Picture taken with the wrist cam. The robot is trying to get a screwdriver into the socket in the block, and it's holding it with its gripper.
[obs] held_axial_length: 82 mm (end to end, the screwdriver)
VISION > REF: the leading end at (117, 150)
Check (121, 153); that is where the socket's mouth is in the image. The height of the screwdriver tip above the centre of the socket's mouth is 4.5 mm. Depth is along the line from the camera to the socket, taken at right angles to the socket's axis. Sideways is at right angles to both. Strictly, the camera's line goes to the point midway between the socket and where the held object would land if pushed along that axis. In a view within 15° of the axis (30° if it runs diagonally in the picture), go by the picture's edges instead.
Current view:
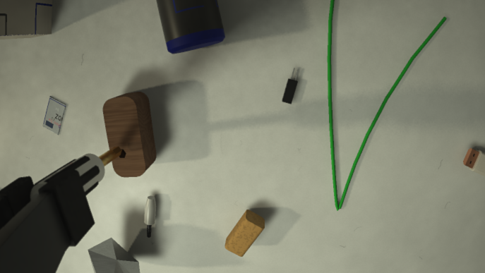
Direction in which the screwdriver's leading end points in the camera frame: [-0.03, -0.36, 0.93]
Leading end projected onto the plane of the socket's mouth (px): (120, 148)
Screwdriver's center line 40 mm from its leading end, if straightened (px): (85, 175)
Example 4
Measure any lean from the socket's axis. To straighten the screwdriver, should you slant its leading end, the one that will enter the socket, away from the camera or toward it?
toward
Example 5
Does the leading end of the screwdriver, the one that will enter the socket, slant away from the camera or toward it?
away
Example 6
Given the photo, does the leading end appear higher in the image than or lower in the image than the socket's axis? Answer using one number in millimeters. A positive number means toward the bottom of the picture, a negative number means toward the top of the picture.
-3
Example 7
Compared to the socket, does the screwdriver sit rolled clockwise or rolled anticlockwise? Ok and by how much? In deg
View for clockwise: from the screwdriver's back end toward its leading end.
Unclear from this view: probably between 10° clockwise and 17° anticlockwise. I'd look again from closer, or from another side.
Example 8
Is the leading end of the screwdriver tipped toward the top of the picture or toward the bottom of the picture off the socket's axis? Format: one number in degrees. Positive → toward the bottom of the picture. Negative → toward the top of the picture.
1
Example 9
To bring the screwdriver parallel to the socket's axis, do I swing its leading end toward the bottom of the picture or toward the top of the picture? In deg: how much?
Up, 1°
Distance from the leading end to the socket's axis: 3 mm
